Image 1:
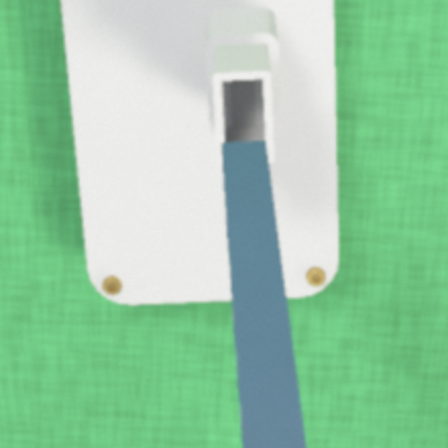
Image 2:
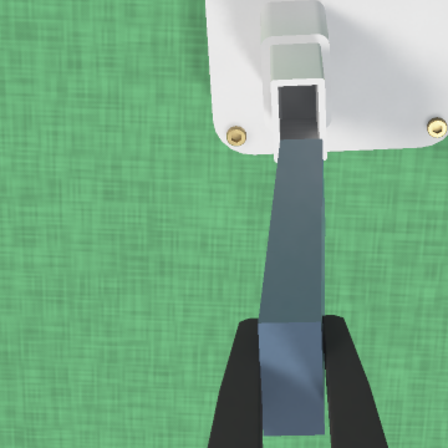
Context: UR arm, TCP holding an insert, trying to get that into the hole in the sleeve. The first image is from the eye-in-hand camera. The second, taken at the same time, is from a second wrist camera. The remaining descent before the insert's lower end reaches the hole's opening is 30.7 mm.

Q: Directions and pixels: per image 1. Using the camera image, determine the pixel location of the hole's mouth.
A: (243, 118)
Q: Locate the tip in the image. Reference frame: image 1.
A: (245, 180)
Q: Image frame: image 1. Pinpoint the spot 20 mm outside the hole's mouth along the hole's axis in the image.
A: (244, 152)
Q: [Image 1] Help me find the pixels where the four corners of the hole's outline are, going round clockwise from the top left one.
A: (220, 80), (263, 78), (266, 156), (224, 158)
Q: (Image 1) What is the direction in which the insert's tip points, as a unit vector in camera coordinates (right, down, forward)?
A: [-0.05, -0.56, 0.83]
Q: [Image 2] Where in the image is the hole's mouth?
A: (299, 121)
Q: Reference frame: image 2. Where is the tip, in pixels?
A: (302, 179)
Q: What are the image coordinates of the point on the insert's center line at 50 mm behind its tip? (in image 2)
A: (297, 270)
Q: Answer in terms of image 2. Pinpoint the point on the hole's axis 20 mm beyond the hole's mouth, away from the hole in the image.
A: (301, 161)
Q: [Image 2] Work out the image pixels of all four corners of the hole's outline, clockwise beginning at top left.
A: (277, 86), (318, 84), (320, 154), (280, 156)
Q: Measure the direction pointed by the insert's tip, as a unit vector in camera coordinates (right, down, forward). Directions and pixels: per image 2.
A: [0.04, -0.26, 0.96]
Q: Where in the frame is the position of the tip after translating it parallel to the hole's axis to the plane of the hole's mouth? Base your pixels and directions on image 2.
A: (298, 114)
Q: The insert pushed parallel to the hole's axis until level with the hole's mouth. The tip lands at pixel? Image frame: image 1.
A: (244, 126)
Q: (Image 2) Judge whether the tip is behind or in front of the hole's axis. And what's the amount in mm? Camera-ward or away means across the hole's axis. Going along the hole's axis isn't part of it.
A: in front, 1 mm
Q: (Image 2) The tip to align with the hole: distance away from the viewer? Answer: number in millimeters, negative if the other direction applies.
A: 1
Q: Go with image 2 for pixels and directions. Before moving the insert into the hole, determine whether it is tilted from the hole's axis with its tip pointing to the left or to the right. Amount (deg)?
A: right, 2°
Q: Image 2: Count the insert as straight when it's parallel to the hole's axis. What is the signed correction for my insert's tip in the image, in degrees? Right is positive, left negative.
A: -2°
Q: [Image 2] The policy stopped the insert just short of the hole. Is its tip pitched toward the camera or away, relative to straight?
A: Its tip is pitched away from the camera.
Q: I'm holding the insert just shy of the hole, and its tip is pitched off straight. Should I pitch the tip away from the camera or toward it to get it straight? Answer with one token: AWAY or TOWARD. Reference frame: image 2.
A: TOWARD
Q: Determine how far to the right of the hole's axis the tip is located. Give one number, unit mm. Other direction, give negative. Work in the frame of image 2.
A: 0
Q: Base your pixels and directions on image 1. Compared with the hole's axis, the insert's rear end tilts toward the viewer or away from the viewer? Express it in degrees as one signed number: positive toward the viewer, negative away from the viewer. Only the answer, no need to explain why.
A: -10
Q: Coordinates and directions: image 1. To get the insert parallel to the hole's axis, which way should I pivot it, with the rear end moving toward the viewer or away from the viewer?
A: toward
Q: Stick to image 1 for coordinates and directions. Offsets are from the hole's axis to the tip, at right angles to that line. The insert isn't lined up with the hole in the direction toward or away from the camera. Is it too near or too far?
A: Too far
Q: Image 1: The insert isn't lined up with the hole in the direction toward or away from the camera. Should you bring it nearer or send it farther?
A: Nearer
